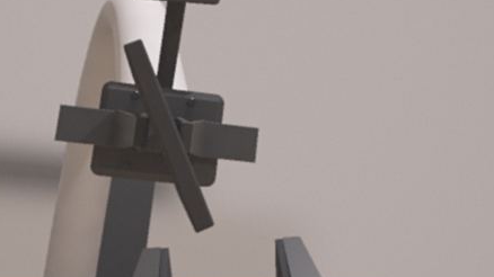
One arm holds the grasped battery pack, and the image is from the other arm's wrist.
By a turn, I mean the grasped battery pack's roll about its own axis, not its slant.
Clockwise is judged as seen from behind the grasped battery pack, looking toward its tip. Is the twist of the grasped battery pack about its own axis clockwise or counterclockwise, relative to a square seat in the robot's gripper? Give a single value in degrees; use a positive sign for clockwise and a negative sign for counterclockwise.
29

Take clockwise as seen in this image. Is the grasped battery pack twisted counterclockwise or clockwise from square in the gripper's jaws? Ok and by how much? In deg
Counterclockwise, 29 degrees

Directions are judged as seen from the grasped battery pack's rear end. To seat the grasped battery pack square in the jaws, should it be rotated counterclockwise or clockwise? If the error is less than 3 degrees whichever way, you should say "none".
Counterclockwise
